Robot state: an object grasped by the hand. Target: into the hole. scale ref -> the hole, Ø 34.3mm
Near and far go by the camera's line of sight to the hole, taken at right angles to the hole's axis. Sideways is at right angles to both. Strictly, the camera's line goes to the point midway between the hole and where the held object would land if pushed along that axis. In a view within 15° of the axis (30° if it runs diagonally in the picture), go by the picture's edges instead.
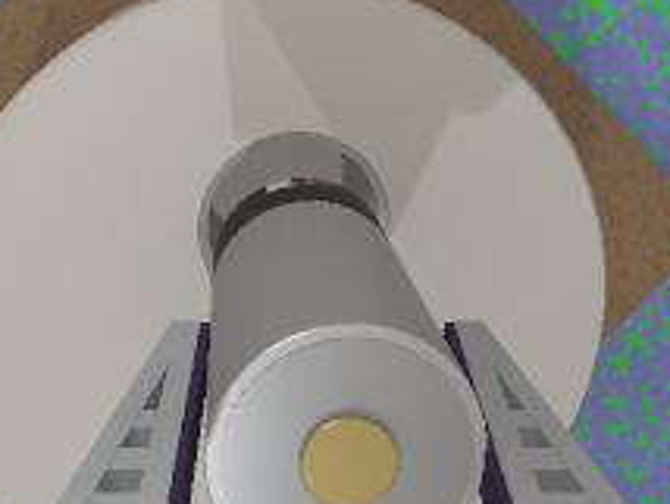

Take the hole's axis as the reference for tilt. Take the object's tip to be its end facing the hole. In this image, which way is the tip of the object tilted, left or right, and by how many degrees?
Right, 3 degrees
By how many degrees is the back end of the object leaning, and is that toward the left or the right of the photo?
3°, toward the left.
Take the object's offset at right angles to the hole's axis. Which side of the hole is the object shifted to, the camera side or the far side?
The far side, 4.3 mm.
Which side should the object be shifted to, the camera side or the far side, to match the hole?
The camera side, 4.3 mm.
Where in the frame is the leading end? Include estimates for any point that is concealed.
[300, 262]
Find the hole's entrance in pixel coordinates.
[295, 227]
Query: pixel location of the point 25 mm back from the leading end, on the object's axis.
[315, 320]
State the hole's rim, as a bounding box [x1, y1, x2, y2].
[208, 142, 381, 309]
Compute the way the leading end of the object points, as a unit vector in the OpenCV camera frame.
[-0.08, -0.17, 0.98]
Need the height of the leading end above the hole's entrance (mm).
6.9
